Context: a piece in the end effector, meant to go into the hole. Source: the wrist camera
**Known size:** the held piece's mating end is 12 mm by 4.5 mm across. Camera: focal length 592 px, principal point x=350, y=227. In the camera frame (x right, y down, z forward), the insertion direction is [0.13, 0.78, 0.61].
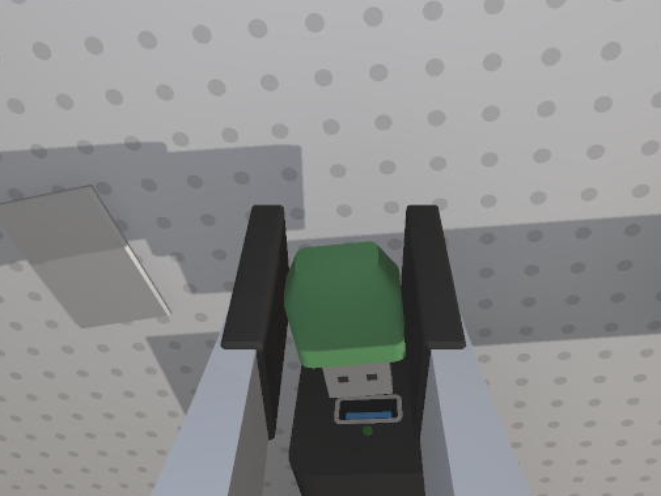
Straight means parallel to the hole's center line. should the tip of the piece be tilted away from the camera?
no
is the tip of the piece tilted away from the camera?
yes
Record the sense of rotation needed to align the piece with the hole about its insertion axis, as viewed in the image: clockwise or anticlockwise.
clockwise
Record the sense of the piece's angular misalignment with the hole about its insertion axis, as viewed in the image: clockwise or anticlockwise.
anticlockwise
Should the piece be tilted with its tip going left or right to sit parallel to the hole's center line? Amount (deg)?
0°
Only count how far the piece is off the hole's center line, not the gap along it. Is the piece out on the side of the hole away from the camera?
No
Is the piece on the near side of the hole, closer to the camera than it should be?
Yes
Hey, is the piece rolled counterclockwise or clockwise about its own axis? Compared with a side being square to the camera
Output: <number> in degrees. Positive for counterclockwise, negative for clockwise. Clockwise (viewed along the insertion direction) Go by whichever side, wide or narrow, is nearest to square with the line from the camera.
-8
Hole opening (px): x=368, y=409
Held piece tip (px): x=360, y=386
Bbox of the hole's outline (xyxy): [338, 398, 397, 420]
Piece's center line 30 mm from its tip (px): x=339, y=274
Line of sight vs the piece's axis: 36°
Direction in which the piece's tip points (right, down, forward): [0.12, 0.77, 0.63]
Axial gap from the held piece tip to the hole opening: 13.2 mm
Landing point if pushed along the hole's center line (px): x=368, y=426
